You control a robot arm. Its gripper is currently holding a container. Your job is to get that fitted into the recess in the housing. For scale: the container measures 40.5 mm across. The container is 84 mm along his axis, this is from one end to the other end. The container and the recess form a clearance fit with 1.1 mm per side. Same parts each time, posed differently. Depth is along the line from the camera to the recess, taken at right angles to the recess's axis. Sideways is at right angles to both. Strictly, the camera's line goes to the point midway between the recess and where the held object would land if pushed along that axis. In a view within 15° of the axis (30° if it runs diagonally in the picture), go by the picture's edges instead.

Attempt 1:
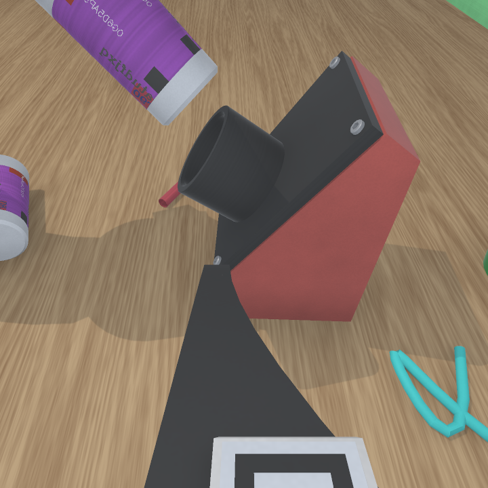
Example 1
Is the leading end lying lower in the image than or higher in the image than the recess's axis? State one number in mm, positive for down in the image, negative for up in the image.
-19
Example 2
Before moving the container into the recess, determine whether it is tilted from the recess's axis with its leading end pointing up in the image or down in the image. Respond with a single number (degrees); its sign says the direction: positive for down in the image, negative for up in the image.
13.8
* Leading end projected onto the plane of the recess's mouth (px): (219, 117)

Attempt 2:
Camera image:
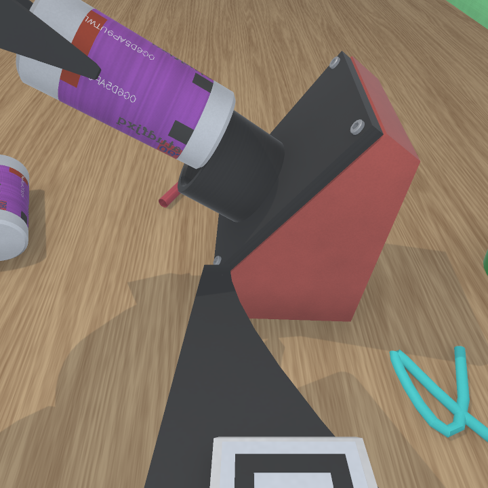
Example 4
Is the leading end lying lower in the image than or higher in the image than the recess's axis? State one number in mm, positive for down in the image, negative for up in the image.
-11
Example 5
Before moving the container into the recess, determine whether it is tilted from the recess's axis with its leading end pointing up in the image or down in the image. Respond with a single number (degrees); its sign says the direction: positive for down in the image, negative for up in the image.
-3.4
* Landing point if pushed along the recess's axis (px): (219, 134)

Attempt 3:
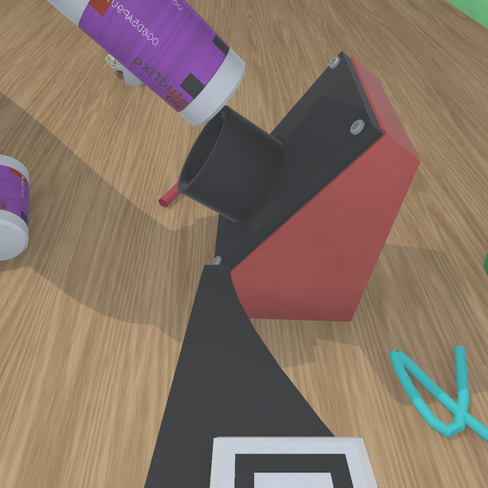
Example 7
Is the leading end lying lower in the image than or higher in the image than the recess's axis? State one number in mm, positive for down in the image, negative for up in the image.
-28
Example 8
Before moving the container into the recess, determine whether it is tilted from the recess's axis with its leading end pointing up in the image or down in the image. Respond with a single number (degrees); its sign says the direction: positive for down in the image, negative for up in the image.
8.7
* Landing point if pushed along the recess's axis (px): (229, 102)

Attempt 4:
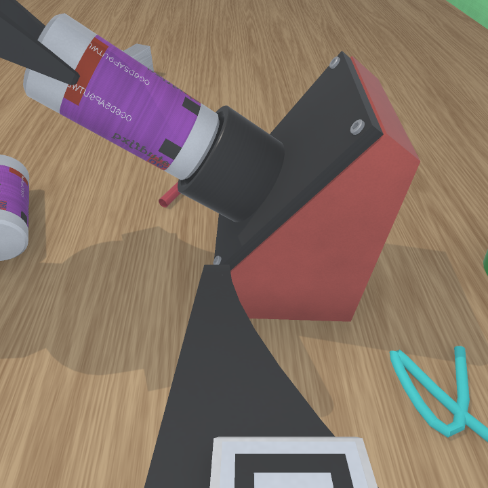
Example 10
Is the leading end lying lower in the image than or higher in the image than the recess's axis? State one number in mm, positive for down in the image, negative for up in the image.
0
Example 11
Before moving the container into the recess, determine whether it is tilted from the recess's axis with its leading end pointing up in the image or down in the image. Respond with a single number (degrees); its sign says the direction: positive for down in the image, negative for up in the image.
0.0
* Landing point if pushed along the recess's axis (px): (201, 148)
